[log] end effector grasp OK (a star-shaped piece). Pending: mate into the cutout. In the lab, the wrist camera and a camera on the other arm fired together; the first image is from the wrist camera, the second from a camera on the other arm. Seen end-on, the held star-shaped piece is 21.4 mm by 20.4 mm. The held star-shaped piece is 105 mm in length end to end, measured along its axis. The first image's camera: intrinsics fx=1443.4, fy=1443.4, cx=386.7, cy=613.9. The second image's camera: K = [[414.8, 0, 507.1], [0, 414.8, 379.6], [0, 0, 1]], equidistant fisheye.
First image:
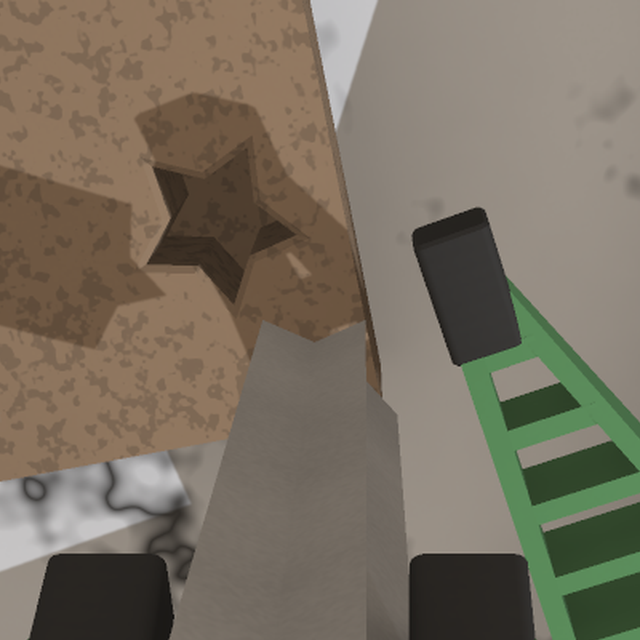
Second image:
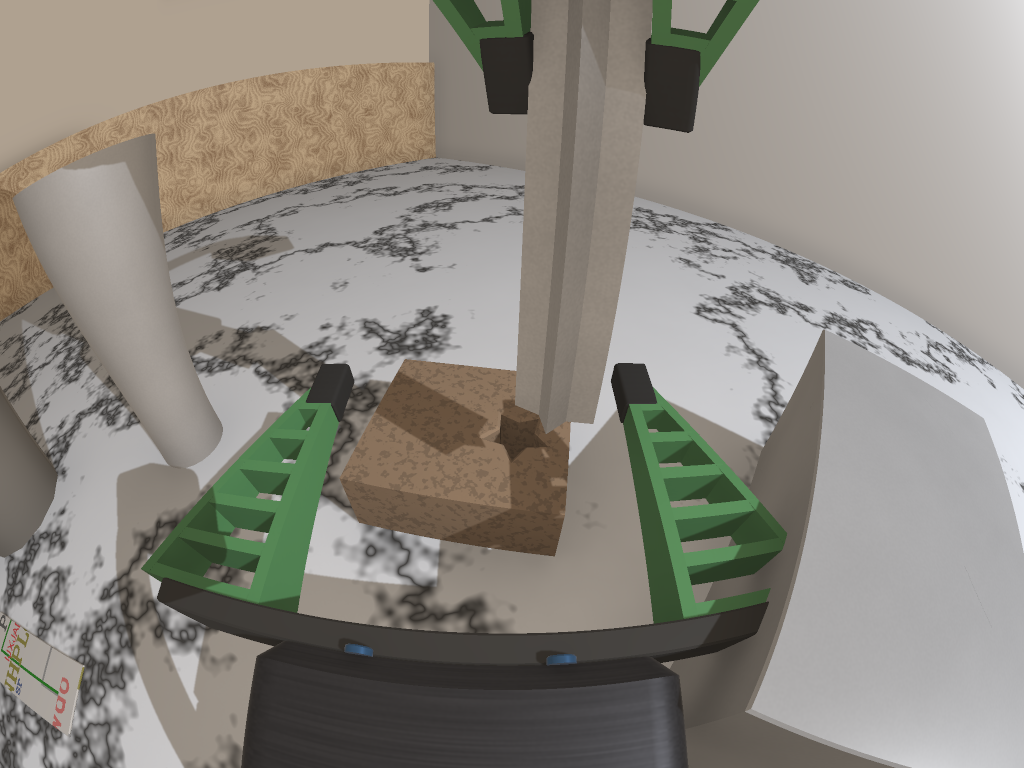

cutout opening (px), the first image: (214, 225)
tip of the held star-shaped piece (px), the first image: (315, 389)
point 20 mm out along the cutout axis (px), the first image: (200, 250)
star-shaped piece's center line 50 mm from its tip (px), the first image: (300, 522)
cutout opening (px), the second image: (516, 433)
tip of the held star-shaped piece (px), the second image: (556, 406)
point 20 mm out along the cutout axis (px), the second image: (518, 389)
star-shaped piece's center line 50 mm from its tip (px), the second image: (578, 221)
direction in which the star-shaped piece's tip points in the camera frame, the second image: [-0.02, 0.79, 0.62]
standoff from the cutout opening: 31 mm
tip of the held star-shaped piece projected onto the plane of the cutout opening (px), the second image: (546, 478)
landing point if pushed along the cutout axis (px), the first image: (322, 333)
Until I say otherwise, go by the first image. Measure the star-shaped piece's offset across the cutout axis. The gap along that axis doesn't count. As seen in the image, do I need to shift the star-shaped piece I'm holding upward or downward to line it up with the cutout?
upward
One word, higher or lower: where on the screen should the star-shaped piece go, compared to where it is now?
higher
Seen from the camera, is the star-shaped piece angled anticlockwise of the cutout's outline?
No
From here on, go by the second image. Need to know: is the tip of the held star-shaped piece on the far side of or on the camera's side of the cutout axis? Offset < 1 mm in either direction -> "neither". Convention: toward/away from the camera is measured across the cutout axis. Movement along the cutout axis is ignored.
camera's side
